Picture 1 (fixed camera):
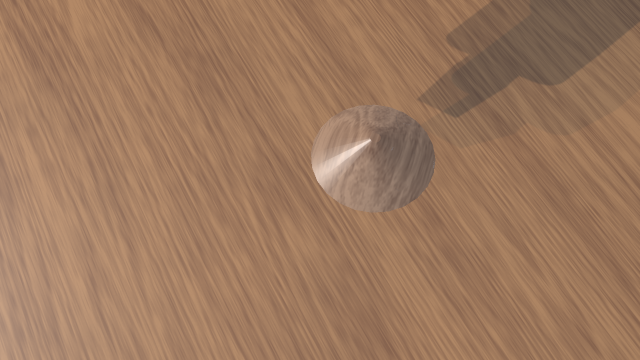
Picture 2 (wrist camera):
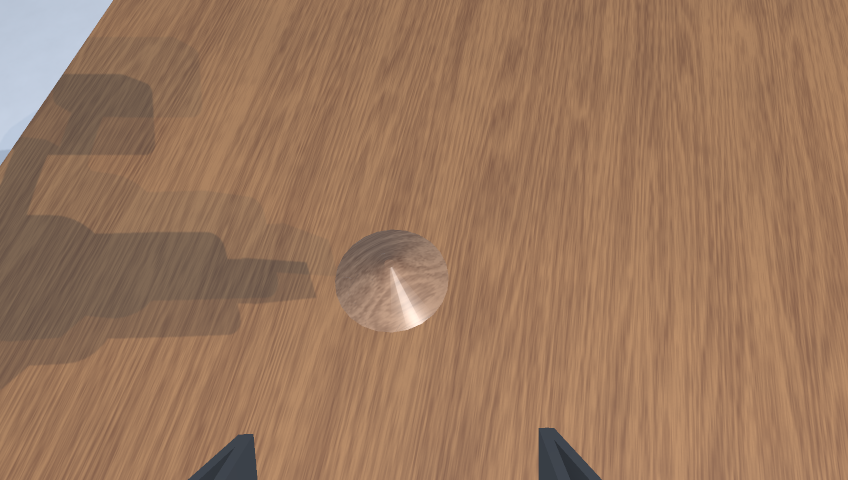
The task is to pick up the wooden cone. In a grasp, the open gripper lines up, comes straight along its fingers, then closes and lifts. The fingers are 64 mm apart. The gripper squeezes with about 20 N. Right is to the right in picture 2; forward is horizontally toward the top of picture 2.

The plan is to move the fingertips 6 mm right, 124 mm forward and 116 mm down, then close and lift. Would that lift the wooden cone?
No.
